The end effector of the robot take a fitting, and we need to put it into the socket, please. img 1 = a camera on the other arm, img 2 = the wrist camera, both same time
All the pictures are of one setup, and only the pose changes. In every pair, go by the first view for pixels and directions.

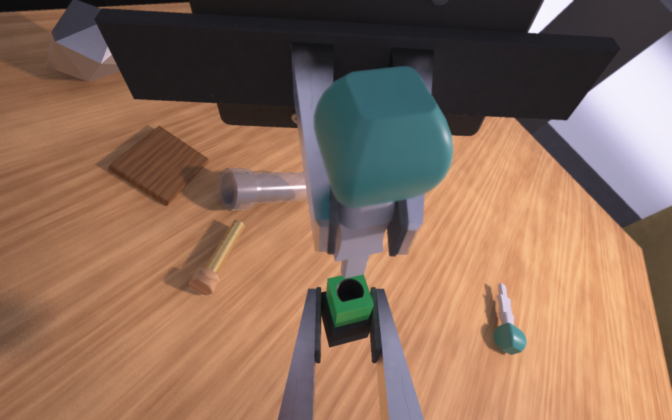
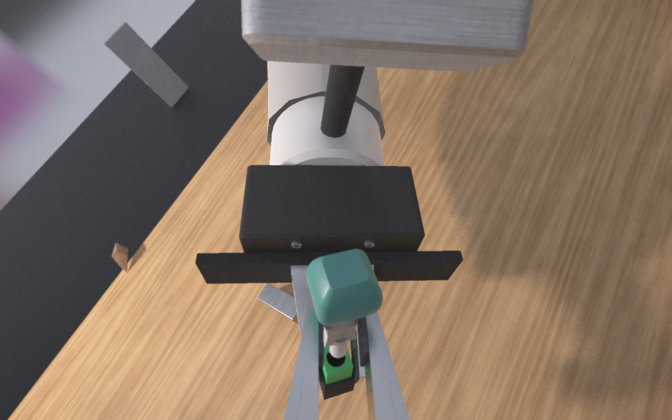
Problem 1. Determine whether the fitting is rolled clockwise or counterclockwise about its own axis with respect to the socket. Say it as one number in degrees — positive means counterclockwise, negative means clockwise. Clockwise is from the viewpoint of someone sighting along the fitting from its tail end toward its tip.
-1
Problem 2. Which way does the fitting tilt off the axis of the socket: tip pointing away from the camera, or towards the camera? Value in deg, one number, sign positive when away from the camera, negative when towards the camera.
0
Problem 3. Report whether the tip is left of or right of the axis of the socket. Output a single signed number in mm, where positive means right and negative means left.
-0.6

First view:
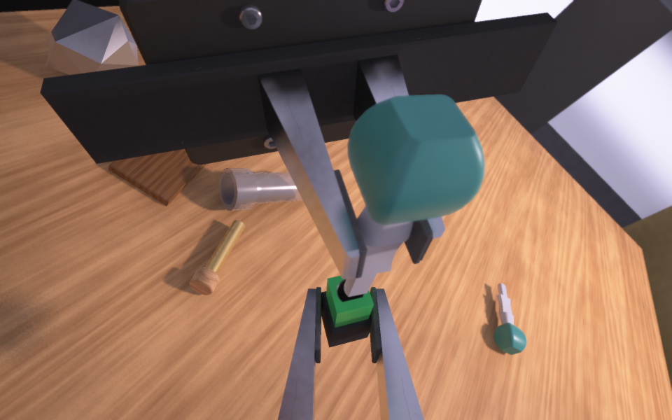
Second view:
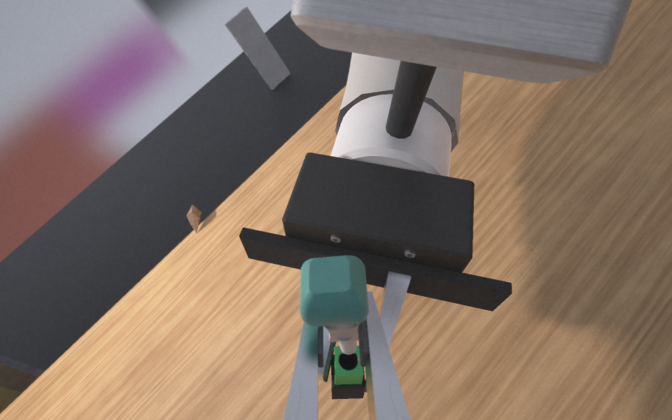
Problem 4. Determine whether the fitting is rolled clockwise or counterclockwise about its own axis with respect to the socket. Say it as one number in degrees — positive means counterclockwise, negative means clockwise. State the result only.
0
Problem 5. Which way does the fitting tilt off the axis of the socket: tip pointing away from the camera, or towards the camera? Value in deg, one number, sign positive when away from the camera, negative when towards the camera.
-5
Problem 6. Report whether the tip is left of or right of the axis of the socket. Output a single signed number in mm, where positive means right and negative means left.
1.3

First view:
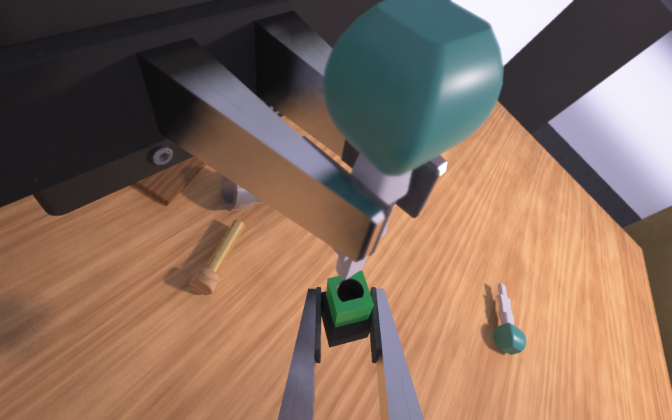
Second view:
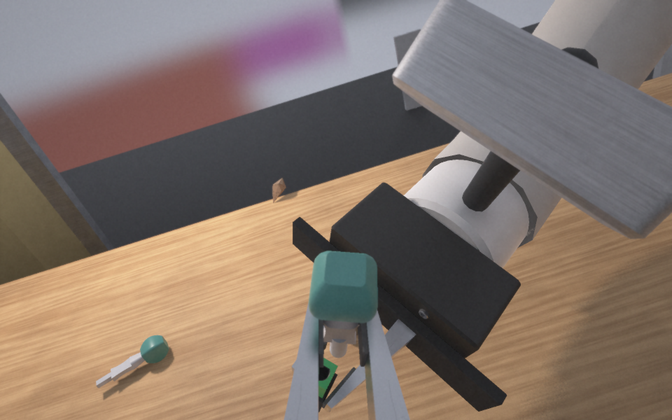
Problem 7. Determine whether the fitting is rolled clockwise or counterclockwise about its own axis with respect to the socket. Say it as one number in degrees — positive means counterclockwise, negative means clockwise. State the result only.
23
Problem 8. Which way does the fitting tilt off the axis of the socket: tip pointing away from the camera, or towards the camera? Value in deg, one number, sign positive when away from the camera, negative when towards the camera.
-5
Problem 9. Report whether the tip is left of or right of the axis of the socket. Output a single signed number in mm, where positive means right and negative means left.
-1.4
